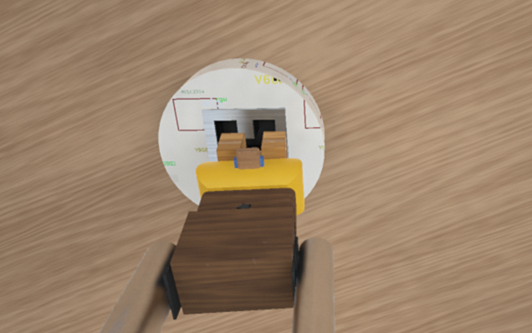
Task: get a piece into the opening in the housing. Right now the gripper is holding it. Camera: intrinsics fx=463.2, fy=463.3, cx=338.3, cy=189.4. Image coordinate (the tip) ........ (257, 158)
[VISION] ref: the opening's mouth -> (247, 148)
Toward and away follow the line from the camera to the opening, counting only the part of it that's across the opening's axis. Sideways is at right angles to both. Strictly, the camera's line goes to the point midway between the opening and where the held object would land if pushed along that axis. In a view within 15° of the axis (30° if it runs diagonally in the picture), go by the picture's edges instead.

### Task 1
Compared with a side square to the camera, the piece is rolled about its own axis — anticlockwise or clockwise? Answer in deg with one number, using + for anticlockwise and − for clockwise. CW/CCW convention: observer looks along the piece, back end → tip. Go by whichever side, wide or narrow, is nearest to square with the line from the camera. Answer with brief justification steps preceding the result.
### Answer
Across its tip, its midline runs from (228, 160) to (286, 157)
Square to the camera, that would run from (227, 153) to (285, 163)
So it's rolled about 14° anticlockwise
Answer: 14
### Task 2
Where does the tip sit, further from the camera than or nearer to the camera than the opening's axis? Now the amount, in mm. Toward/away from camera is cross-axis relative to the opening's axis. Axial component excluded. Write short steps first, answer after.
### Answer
Tip at (257, 158), opening at (247, 148)
Gap along the axis ≈ 19.2 mm
Pushed straight in, it lands at (261, 144)
Its miss has a component of 8.3 px nearer to the camera
Scale that way ≈ 1.65 px/mm
Offset = 8.3 / 1.65 = 5.0 mm
Answer: nearer, 5.0 mm
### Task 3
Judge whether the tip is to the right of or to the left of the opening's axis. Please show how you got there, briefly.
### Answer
Tip at (257, 158), opening at (247, 148)
Gap along the axis ≈ 19.2 mm
Pushed straight in, it lands at (261, 144)
Its miss has a component of 12.1 px to the right
Scale that way ≈ 1.85 px/mm
Offset = 12.1 / 1.85 = 6.5 mm
Answer: right
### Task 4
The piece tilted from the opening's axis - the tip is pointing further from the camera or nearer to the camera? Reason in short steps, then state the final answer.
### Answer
Tip at (257, 158)
50 mm back along its center line: (248, 213)
If it were straight, that would be at (241, 208)
The difference has a component of 3.1 px further from the camera
At about 2.01 px/mm, that's 3.1 / 2.01 = 1.5 mm
Its back end leans asin(1.5 / 50) = 2° that way, so its tip points nearer to the camera
Answer: nearer
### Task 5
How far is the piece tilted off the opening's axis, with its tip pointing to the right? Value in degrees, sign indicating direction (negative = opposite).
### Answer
-4
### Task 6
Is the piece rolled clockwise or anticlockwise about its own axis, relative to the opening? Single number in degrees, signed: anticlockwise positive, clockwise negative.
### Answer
0
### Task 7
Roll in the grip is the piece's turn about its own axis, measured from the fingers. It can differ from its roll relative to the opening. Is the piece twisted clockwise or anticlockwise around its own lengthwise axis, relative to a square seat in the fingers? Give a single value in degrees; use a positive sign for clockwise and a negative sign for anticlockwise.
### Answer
0
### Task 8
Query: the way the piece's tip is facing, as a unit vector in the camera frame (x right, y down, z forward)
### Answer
[-0.07, -0.52, 0.85]
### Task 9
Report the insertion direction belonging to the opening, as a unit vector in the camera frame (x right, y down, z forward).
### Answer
[-0.02, -0.48, 0.88]
